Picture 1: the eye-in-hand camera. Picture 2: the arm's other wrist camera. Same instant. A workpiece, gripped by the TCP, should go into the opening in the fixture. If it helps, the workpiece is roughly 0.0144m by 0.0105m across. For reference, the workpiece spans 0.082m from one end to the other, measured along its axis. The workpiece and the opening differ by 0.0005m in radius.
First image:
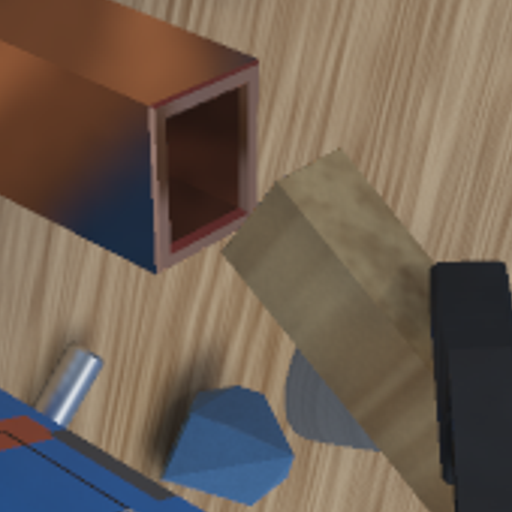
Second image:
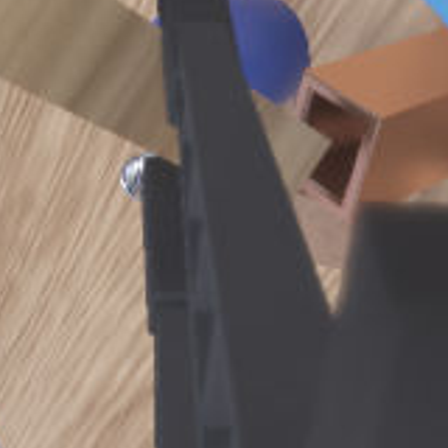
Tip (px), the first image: (279,199)
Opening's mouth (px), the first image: (209,168)
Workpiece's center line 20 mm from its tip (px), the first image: (394,341)
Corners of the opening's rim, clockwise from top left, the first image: (170,122), (244,89), (244,209), (175,246)
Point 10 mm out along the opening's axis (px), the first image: (276,199)
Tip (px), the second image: (283,162)
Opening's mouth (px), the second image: (325,147)
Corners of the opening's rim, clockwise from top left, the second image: (310,91), (363,125), (339,202), (290,167)
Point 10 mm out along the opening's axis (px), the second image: (285,162)
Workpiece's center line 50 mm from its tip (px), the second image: (112,63)
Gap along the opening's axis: 10 mm
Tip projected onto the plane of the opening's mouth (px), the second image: (324,147)
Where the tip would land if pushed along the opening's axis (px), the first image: (210,168)

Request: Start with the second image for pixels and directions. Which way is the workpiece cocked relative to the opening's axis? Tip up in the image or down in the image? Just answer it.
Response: Down

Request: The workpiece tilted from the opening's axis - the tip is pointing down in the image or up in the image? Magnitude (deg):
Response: Down, 23 deg

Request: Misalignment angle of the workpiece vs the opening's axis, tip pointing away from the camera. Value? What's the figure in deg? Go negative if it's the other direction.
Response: +26

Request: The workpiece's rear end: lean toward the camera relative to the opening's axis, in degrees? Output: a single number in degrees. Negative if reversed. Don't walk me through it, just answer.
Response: +26

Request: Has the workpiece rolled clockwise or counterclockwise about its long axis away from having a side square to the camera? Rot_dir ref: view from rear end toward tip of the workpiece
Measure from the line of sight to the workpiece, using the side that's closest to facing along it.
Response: Clockwise
